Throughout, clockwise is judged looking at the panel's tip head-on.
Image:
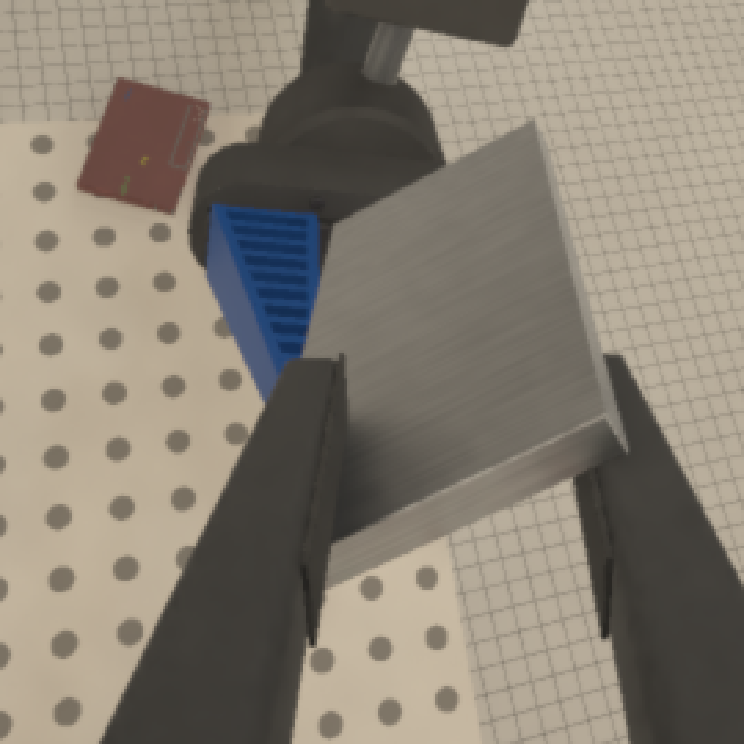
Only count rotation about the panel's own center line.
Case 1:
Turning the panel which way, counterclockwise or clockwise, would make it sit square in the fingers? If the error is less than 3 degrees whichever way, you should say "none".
counterclockwise

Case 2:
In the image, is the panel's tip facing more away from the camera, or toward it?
away
